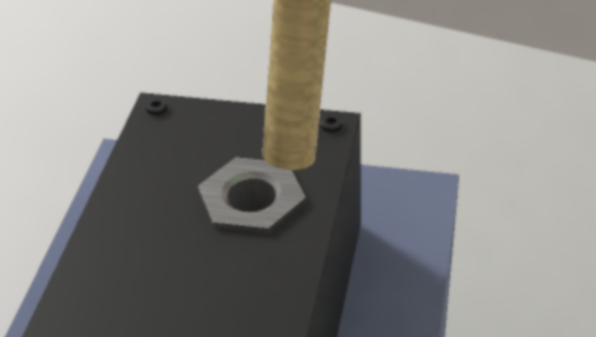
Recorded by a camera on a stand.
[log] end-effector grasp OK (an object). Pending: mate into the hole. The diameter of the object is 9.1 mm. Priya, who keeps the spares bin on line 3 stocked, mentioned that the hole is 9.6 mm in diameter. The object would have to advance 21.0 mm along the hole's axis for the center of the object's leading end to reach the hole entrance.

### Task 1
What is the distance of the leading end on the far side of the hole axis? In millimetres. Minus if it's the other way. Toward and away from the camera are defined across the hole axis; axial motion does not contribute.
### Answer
-14.1
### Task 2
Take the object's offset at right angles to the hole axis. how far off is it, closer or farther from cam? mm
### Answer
closer, 14.1 mm
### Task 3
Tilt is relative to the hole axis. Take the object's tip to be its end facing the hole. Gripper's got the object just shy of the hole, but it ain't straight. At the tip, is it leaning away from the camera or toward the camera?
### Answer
Toward
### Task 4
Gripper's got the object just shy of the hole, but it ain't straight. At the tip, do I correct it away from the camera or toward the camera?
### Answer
Away
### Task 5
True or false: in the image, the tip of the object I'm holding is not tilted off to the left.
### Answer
False
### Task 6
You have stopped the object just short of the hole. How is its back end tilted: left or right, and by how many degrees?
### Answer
Right, 7°
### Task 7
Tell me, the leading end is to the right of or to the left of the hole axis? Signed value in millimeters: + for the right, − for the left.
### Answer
7.3
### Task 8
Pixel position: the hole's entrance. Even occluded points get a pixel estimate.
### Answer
(251, 191)
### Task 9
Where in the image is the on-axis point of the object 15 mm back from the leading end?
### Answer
(295, 78)
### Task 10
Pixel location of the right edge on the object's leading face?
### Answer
(315, 156)
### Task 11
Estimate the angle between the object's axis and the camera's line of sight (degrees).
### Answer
58
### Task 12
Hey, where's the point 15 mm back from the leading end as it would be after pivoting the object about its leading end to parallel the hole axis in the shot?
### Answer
(284, 86)
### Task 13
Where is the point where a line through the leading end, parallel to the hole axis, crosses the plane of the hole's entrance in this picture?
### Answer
(293, 240)
